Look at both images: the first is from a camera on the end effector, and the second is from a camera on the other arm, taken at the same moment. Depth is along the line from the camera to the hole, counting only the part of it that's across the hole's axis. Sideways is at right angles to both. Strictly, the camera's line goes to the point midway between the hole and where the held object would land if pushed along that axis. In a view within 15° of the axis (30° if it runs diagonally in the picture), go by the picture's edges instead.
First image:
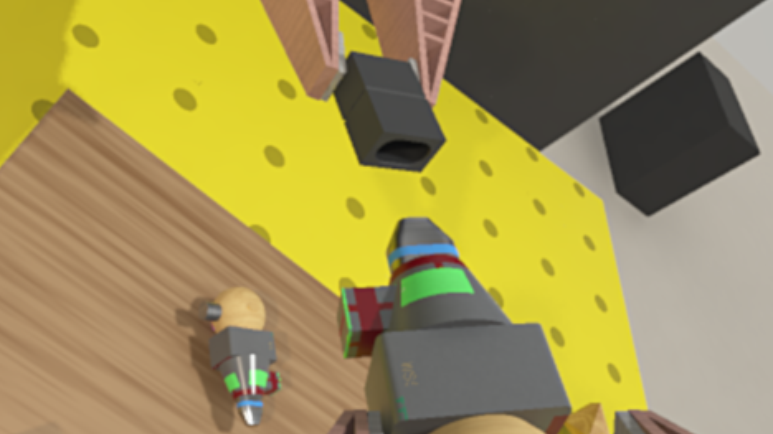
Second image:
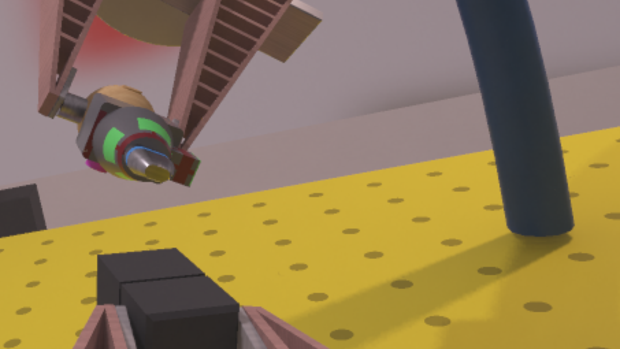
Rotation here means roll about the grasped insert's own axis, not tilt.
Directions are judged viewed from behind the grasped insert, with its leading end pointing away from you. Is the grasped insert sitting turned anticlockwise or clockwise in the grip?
Clockwise
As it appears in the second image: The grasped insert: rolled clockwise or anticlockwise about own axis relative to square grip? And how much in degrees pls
Anticlockwise, 6°
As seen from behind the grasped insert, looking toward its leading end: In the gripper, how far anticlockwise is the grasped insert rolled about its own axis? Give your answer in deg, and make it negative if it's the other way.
-6
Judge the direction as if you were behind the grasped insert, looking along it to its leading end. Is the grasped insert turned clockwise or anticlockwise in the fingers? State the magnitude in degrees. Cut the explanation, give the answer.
Clockwise, 6°
